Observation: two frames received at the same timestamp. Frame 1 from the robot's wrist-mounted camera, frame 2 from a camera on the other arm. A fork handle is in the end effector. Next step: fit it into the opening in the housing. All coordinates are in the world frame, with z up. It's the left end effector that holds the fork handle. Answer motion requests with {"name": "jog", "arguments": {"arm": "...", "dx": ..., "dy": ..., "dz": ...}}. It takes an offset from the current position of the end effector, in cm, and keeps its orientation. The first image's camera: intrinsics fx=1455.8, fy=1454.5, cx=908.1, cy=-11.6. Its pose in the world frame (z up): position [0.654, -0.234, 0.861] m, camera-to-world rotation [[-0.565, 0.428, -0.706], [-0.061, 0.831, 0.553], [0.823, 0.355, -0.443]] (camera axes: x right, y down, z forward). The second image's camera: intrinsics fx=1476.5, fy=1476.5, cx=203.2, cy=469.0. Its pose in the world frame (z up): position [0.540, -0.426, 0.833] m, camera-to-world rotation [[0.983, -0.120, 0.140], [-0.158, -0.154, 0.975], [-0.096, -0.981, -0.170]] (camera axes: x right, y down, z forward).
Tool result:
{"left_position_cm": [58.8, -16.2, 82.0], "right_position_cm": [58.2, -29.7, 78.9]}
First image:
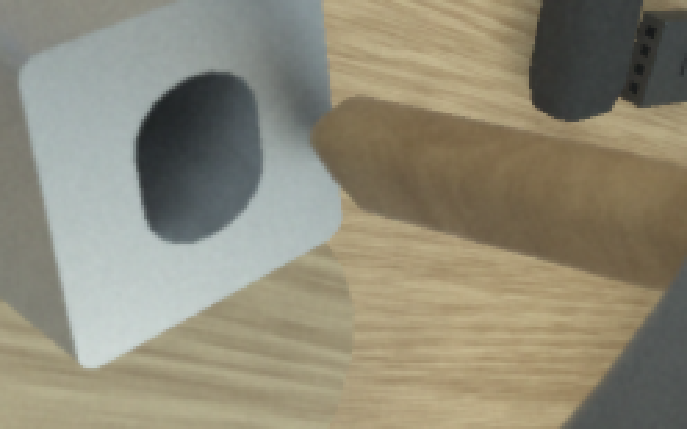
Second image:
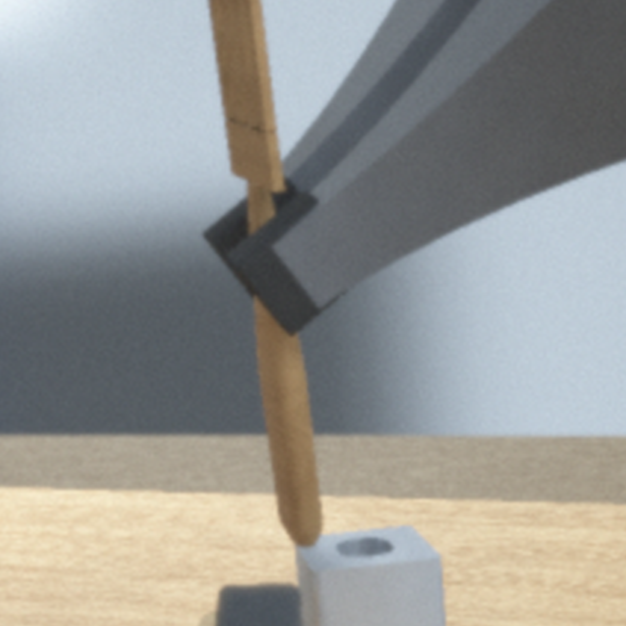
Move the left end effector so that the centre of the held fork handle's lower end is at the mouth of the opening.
{"name": "jog", "arguments": {"arm": "left", "dx": 1.1, "dy": -0.5, "dz": -0.2}}
